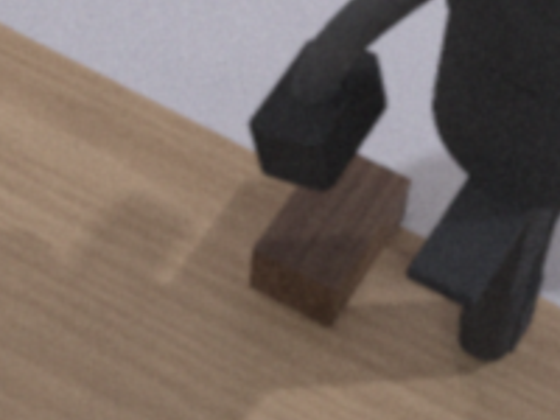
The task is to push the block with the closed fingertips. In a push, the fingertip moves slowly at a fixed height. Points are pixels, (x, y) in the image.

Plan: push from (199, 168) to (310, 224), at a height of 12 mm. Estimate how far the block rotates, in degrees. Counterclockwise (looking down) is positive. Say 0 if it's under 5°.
0
